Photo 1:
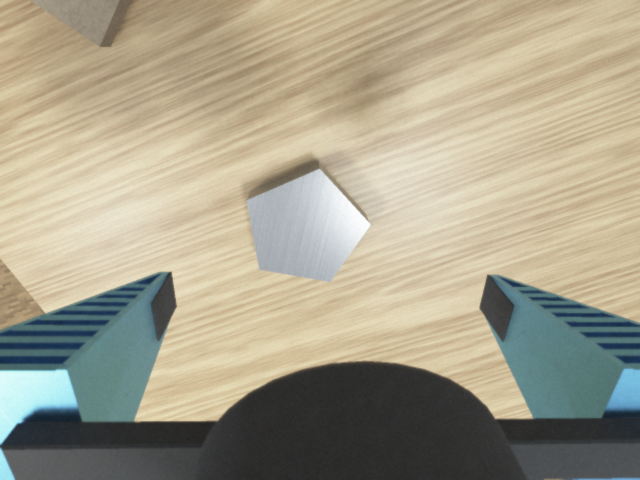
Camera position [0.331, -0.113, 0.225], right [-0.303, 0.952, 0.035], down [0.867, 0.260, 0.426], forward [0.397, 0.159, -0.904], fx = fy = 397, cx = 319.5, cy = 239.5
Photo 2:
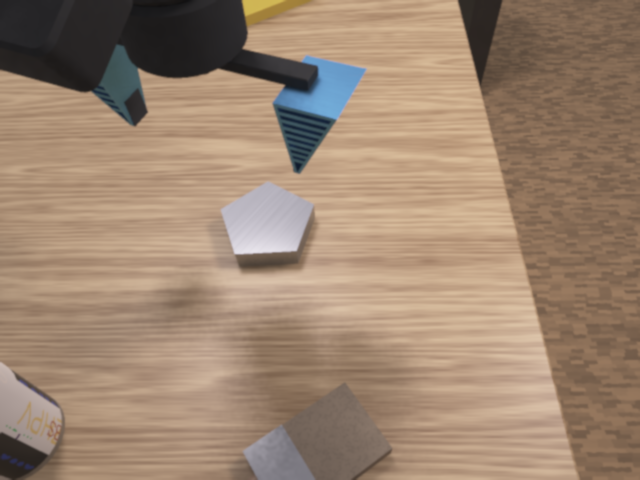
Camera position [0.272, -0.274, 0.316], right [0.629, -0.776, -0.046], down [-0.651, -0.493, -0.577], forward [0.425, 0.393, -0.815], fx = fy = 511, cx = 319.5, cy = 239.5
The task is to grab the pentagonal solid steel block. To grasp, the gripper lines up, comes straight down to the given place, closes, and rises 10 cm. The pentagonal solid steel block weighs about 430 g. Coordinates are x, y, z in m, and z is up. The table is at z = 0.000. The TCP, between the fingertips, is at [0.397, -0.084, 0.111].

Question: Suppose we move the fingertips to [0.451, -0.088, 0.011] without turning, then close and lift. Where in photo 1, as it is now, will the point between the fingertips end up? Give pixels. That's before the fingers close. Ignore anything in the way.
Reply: [288, 271]

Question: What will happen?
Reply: It slips out as the fingers close.
